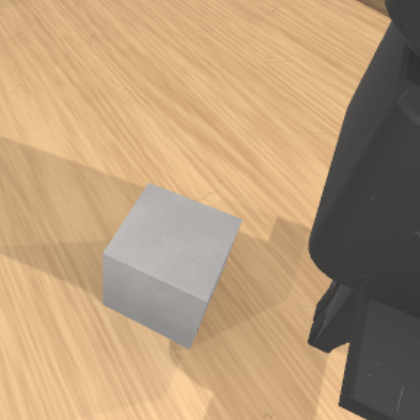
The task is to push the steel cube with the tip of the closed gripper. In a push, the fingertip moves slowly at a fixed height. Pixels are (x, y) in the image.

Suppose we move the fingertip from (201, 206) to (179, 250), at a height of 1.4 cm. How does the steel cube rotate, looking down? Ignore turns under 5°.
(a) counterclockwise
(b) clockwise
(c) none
c
